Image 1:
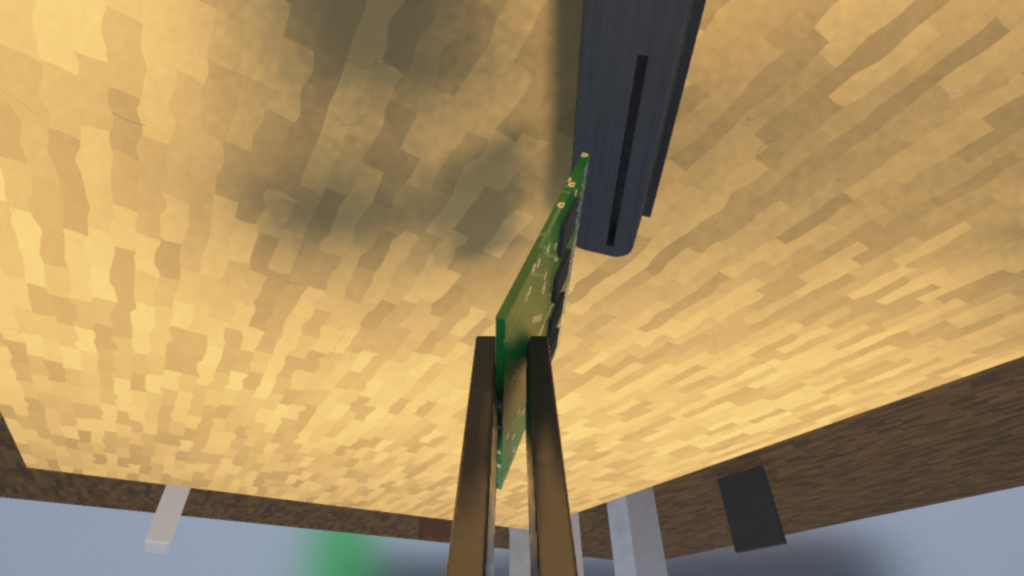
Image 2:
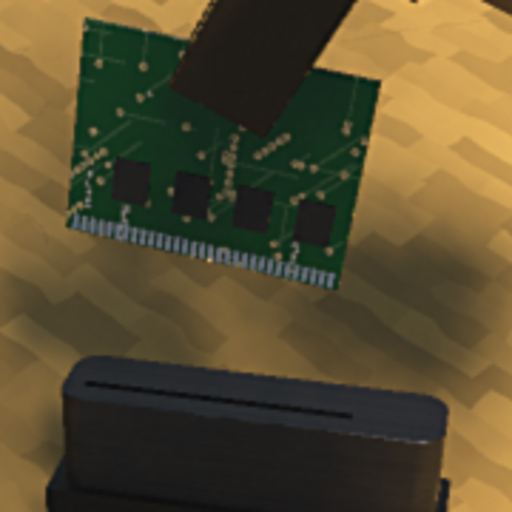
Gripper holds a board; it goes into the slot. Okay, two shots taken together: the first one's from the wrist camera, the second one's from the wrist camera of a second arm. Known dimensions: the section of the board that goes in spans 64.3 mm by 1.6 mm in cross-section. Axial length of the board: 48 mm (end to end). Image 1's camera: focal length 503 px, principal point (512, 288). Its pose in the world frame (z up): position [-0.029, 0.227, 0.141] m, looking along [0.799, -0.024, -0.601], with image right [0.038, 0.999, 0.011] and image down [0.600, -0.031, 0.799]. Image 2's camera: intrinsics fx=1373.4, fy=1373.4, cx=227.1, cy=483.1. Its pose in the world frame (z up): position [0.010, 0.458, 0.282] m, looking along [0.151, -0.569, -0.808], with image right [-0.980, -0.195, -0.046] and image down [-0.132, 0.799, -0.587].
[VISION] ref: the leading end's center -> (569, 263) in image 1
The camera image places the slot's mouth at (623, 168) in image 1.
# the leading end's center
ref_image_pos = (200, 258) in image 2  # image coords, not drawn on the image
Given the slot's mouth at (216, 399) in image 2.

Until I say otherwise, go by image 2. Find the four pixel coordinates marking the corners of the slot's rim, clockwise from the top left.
(87, 380), (351, 413), (350, 419), (84, 385)
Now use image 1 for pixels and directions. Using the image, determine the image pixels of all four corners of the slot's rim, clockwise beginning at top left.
(637, 55), (648, 57), (613, 246), (606, 244)
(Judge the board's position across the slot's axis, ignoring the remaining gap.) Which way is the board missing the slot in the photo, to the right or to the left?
It's missing it to the left.
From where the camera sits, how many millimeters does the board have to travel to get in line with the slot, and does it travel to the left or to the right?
4.9 mm, to the right
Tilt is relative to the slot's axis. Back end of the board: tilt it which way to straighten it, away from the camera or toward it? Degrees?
Away from the camera, 6°
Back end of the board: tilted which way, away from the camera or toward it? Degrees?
Toward the camera, 6°
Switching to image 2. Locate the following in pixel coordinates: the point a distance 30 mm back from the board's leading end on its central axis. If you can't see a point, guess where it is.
(219, 131)
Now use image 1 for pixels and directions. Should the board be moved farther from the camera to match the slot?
No
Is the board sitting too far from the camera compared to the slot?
Yes
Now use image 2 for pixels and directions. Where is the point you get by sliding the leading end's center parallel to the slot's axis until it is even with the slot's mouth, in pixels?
(198, 385)
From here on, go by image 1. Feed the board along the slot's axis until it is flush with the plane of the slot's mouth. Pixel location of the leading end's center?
(601, 179)
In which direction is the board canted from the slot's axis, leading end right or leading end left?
right
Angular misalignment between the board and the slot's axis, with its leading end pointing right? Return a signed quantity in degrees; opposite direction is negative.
2
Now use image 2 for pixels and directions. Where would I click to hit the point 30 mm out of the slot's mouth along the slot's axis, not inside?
(219, 284)
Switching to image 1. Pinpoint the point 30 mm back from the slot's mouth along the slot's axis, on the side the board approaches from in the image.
(597, 244)
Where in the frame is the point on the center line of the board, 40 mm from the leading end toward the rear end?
(513, 391)
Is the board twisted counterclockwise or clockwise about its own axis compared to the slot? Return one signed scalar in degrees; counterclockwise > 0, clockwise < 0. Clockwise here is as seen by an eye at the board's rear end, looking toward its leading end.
-1
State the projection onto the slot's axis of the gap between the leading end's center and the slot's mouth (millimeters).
33.4 mm
